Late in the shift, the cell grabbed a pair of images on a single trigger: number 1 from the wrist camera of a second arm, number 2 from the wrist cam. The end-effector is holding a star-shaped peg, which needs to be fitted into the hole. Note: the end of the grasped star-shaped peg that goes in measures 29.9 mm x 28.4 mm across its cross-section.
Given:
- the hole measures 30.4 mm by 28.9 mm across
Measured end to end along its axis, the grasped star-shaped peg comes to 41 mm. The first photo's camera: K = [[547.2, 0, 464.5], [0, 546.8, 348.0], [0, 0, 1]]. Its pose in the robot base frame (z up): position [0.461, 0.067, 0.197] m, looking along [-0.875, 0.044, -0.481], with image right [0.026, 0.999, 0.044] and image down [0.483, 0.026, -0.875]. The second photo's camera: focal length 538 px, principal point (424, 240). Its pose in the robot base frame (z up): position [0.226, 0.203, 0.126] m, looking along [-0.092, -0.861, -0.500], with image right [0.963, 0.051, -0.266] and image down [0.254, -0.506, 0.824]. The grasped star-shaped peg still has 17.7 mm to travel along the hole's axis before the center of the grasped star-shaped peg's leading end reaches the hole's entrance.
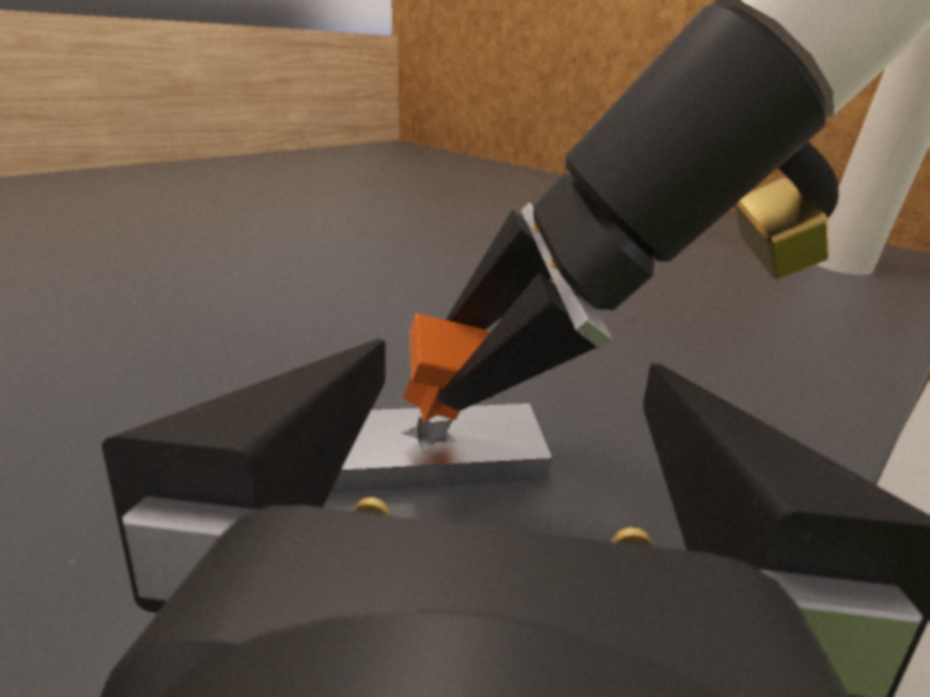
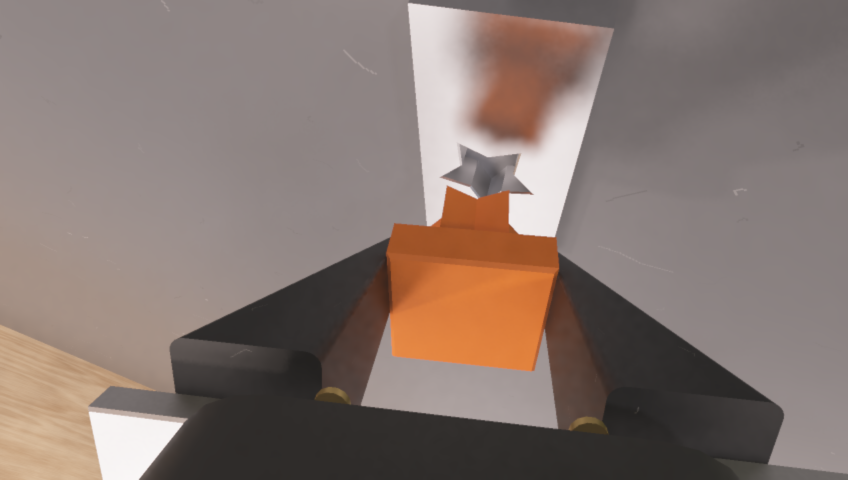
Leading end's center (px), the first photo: (431, 404)
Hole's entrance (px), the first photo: (430, 431)
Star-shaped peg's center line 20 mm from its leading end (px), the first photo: (443, 376)
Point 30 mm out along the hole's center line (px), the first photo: (431, 384)
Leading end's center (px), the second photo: (475, 219)
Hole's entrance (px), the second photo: (486, 176)
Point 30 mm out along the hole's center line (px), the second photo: (465, 252)
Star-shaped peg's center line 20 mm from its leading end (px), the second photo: (471, 264)
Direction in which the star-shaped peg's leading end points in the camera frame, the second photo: [0.13, -0.66, 0.74]
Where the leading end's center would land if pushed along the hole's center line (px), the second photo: (486, 176)
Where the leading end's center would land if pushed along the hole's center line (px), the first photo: (430, 431)
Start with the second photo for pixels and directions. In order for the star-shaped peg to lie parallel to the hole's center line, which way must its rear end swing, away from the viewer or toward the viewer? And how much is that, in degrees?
18° away
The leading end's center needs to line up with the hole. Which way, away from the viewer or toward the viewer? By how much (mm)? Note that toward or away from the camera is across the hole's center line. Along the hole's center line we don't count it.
0 mm
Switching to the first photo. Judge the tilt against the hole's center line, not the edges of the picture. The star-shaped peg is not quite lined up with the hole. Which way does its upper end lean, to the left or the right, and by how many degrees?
To the right, 17°
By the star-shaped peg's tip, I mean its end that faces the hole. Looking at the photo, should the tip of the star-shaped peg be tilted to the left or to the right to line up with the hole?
To the right.
